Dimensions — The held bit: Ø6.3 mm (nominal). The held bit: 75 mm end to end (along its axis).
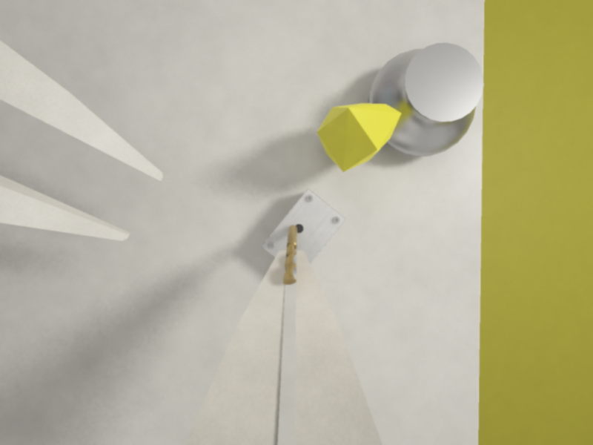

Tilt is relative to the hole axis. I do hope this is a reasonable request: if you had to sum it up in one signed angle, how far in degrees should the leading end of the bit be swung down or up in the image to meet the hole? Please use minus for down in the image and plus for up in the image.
-17°
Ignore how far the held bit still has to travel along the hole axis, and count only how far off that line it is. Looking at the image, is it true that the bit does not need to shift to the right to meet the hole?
No
